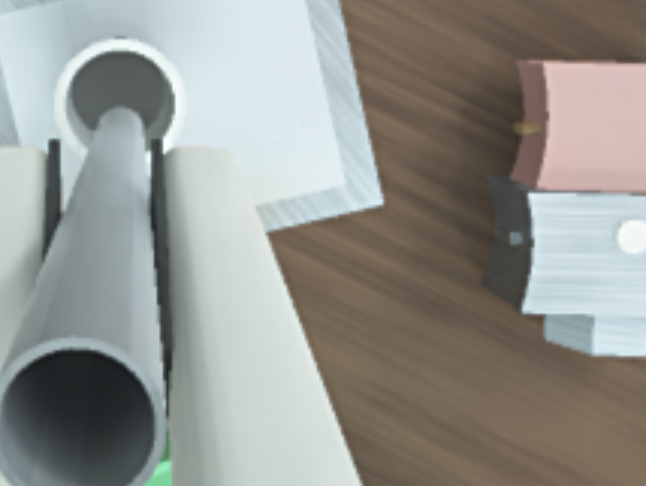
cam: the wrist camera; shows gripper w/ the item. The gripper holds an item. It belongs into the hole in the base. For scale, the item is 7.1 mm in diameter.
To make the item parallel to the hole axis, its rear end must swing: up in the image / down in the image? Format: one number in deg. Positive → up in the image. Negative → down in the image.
-1
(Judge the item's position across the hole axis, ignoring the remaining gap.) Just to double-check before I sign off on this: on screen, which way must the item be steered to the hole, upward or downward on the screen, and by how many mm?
Upward, 3.8 mm
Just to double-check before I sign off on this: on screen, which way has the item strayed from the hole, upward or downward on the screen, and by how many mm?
Downward, 3.8 mm
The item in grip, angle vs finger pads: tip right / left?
right
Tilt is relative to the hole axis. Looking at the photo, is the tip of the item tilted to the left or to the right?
To the right.
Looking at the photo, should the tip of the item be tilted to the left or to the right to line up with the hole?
To the left.
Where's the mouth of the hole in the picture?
(120, 104)
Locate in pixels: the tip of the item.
(120, 130)
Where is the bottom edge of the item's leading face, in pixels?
(120, 153)
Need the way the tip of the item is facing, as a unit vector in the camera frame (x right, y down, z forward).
[0.03, -0.07, 1.00]
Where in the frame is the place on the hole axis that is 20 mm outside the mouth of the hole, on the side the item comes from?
(122, 116)
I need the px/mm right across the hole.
6.5
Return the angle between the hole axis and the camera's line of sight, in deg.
5°
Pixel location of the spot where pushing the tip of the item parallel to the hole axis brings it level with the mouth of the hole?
(120, 129)
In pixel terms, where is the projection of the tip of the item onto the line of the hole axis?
(120, 105)
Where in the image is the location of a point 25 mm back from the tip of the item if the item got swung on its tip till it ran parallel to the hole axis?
(123, 149)
